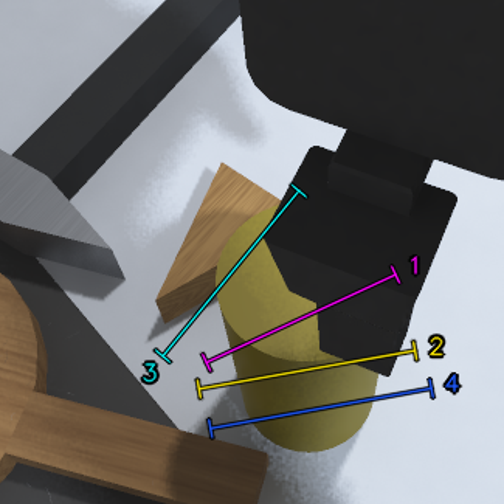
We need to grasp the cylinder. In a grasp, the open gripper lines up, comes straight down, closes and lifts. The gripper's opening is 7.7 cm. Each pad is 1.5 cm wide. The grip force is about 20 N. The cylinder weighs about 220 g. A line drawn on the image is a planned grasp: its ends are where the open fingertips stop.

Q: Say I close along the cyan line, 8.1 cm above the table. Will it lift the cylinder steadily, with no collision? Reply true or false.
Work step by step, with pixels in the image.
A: Open fingertips: [162, 356] and [298, 190]
Way in: clear.
The fingers overlap it by 2.0 cm from their tips.
They meet a corner or a slope.
That's too steep for friction to hold.
Answer: false
